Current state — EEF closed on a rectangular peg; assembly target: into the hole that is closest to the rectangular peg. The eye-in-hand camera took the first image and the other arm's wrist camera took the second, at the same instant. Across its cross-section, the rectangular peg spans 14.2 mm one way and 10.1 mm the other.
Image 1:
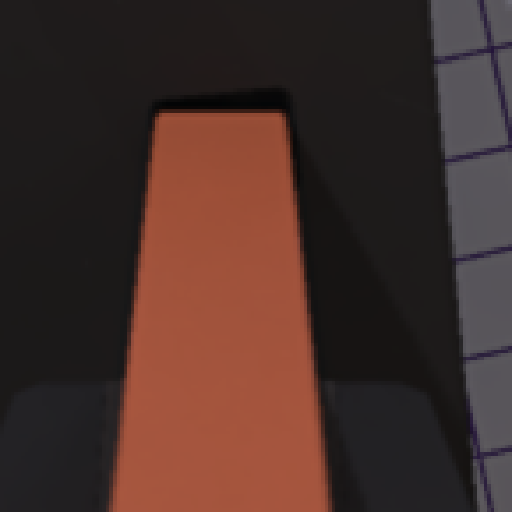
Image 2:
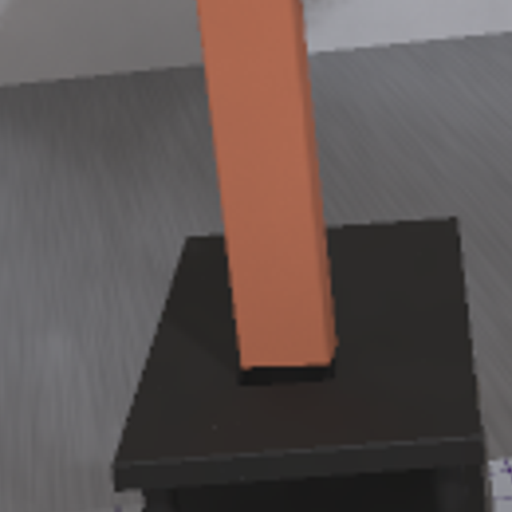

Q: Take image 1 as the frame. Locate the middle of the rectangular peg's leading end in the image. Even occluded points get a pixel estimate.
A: (220, 158)
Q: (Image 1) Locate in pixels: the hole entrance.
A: (224, 145)
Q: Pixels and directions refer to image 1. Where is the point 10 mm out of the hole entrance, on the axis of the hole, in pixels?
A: (225, 177)
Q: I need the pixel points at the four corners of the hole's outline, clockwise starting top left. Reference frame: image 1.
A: (152, 104), (287, 90), (297, 186), (162, 200)
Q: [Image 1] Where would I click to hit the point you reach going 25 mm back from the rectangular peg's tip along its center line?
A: (220, 246)
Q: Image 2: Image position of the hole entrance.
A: (287, 371)
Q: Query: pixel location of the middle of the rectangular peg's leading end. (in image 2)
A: (289, 355)
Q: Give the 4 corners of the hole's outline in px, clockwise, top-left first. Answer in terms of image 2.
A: (243, 363), (335, 356), (333, 379), (238, 386)
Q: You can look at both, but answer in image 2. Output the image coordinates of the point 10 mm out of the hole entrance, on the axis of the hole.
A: (280, 311)
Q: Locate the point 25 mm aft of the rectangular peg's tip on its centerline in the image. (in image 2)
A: (272, 201)
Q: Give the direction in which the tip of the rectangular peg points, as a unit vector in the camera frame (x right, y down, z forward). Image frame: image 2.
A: [0.05, 0.89, 0.46]
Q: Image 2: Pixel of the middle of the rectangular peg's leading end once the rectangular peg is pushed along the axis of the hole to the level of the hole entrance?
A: (291, 369)
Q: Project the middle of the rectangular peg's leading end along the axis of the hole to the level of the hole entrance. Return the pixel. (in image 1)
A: (220, 151)
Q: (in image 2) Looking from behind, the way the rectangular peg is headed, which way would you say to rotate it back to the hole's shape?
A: Counterclockwise.
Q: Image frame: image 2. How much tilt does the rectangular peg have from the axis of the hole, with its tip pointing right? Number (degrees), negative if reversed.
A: 0
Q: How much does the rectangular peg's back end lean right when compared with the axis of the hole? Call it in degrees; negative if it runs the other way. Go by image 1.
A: 0
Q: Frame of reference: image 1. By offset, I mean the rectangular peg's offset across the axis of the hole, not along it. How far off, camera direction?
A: 0.6 mm too far from the camera.
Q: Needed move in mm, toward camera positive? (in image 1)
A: 0.6 mm
